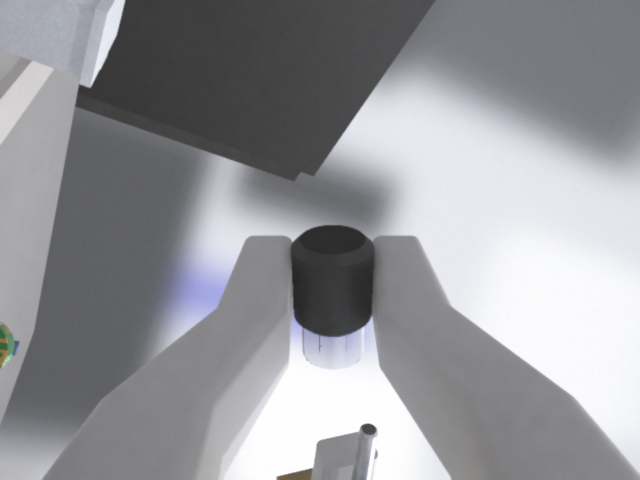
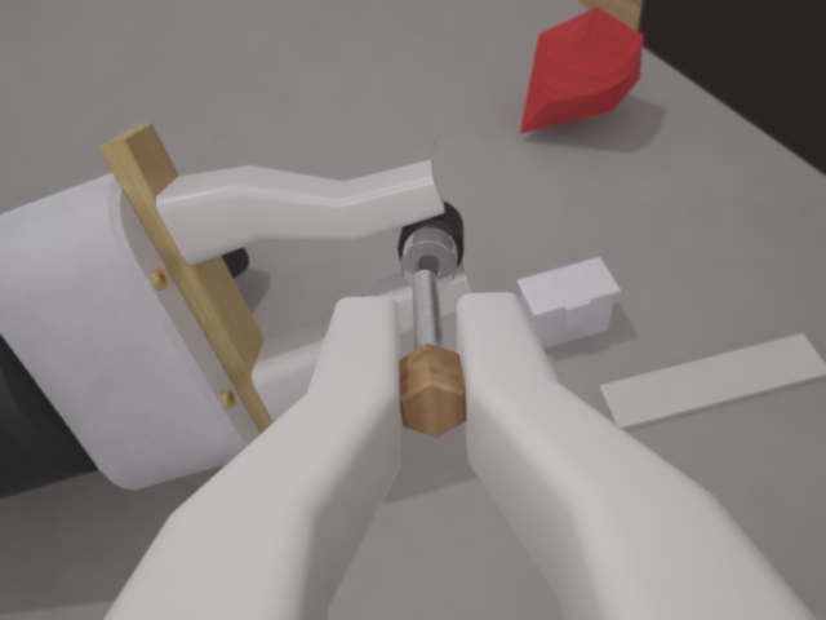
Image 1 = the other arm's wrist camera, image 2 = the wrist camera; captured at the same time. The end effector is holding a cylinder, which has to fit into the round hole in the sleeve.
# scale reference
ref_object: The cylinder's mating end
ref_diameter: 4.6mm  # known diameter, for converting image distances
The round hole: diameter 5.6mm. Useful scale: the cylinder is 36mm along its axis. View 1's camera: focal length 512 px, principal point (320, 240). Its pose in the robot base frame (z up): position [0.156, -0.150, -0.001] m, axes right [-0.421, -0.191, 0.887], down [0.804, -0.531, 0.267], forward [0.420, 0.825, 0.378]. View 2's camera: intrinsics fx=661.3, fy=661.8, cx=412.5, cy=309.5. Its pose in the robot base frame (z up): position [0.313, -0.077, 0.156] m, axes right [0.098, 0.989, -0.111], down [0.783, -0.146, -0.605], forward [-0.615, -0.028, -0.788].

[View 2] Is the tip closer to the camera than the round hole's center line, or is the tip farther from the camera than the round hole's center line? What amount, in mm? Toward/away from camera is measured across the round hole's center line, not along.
9.0 mm closer
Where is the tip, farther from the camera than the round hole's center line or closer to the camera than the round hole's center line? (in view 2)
Closer
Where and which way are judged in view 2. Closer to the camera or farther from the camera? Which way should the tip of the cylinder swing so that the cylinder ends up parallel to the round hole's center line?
Farther
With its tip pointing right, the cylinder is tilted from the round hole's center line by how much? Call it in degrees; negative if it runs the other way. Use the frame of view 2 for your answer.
-5
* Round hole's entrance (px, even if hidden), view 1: (332, 351)
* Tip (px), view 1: (369, 429)
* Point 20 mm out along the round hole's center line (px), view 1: (333, 422)
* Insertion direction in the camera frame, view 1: [-0.01, -0.89, -0.45]
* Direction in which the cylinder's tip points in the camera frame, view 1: [0.07, -0.86, -0.50]
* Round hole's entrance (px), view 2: (428, 267)
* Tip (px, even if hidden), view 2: (424, 279)
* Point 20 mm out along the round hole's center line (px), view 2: (424, 309)
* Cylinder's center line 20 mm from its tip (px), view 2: (428, 342)
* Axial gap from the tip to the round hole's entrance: 25.5 mm
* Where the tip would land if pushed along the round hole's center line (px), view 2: (430, 228)
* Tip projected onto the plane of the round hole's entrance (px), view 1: (372, 340)
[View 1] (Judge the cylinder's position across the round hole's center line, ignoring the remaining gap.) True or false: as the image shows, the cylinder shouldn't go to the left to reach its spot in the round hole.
False
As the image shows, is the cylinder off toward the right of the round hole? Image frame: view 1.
Yes
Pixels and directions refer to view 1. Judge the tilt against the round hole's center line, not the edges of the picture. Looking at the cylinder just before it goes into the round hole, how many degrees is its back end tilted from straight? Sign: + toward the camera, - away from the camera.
-3°
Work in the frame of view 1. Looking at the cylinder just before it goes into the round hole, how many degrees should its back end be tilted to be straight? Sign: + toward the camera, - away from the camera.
+3°
